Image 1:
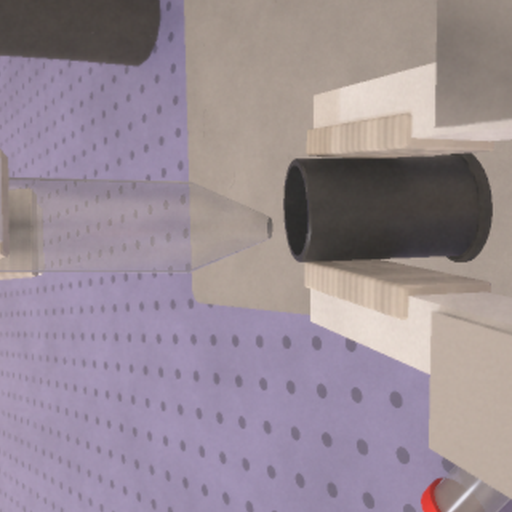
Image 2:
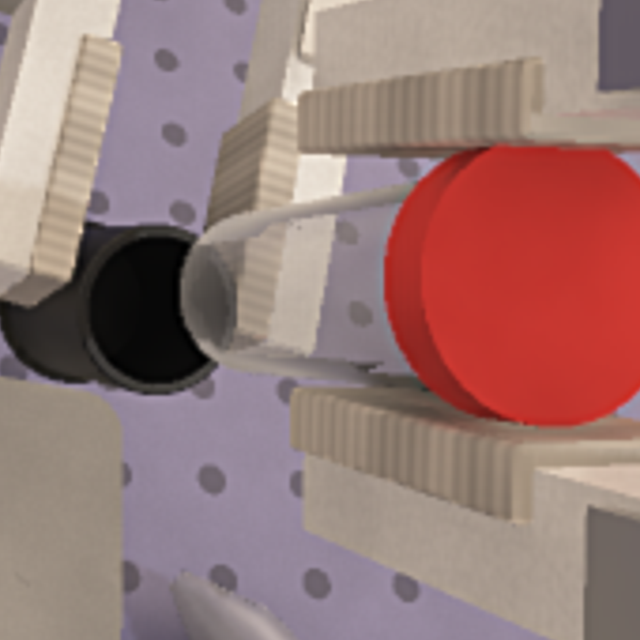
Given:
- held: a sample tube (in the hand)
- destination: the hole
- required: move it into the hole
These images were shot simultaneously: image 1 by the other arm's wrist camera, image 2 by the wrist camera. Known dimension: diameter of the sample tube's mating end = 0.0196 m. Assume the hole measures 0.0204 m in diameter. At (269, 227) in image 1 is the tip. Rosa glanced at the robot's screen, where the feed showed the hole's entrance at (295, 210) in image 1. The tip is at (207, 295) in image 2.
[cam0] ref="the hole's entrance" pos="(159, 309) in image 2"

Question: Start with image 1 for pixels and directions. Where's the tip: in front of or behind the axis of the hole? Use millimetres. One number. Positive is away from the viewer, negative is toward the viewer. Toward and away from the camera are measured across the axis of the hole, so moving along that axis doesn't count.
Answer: -3.0
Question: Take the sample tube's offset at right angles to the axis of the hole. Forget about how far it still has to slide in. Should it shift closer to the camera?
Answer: No
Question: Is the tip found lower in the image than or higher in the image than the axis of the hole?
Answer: lower
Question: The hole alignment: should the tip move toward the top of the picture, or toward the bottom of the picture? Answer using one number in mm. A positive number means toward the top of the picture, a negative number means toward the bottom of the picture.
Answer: +3.7
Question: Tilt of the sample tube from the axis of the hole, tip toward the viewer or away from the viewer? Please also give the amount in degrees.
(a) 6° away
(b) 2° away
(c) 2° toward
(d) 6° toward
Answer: b
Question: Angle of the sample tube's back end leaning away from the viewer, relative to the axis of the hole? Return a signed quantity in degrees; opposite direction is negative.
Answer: -2
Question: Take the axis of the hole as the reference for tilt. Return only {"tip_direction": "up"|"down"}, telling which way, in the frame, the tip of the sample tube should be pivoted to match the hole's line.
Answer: {"tip_direction": "up"}
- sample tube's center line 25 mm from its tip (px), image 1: (155, 226)
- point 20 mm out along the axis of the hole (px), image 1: (207, 213)
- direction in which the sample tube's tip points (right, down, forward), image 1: [0.99, 0.02, 0.14]
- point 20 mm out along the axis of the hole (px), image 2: (215, 315)
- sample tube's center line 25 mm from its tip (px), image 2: (280, 291)
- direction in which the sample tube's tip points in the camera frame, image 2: [-0.25, 0.06, 0.97]
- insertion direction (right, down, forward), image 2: [-0.29, 0.02, 0.96]
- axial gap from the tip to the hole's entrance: 6.6 mm
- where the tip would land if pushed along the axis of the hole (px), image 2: (188, 293)
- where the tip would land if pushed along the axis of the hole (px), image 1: (299, 226)
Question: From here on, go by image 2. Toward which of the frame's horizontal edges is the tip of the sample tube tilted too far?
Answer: Toward the bottom edge
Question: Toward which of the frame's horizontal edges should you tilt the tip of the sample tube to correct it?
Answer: Toward the top edge
